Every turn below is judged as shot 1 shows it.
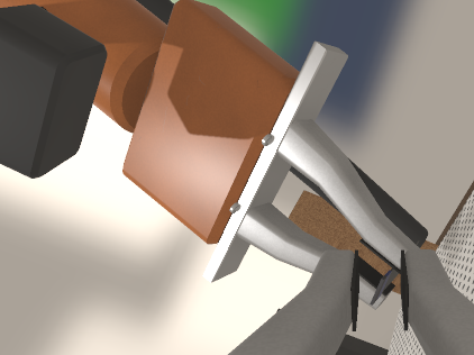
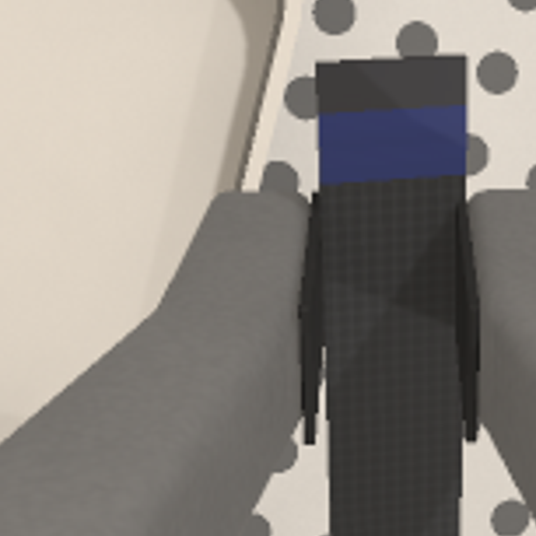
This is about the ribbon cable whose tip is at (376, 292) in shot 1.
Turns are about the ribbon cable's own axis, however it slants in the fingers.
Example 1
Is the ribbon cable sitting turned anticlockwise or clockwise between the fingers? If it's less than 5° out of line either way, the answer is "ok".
Anticlockwise
